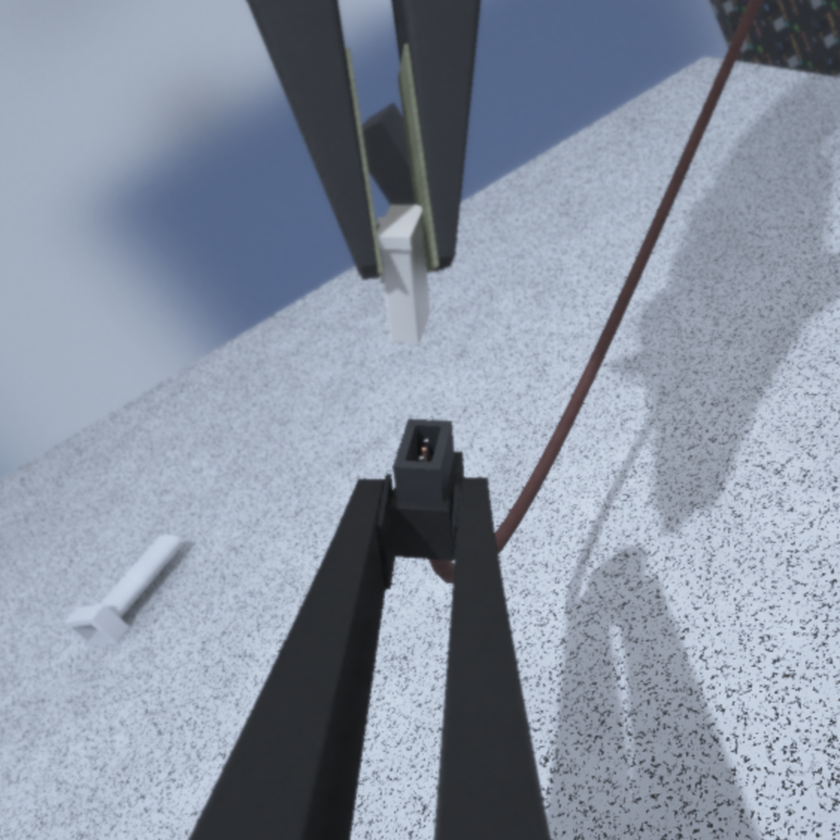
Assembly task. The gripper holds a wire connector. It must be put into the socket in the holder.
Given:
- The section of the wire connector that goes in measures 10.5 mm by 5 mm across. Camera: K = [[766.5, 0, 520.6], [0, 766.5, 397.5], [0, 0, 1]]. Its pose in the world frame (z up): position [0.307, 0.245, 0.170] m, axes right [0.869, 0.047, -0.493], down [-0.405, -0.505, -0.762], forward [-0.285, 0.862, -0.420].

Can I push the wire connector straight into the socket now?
Yes. It's lined up and straight, so slide it straight in.
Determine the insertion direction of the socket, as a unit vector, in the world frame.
[-0.49, 0.12, -0.86]
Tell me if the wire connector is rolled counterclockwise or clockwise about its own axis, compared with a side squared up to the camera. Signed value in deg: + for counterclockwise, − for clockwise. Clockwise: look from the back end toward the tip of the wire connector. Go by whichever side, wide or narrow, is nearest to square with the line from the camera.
-14
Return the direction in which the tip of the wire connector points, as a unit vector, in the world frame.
[-0.49, 0.12, -0.86]
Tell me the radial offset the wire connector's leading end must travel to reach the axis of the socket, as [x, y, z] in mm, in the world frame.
[0.0, 0.0, 0.0]
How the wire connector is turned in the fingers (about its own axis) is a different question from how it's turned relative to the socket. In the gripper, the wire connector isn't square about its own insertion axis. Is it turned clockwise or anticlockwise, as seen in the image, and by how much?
clockwise, 19°
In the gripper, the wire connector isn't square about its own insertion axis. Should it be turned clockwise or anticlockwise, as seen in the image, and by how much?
anticlockwise, 19°
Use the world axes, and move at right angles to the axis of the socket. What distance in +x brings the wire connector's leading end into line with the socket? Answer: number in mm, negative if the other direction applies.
0.0
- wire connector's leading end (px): (411, 327)
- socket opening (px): (423, 443)
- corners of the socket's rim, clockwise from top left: (415, 425), (441, 426), (431, 462), (404, 460)
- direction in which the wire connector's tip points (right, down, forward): [0.00, 0.80, 0.61]
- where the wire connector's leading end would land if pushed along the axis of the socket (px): (423, 443)
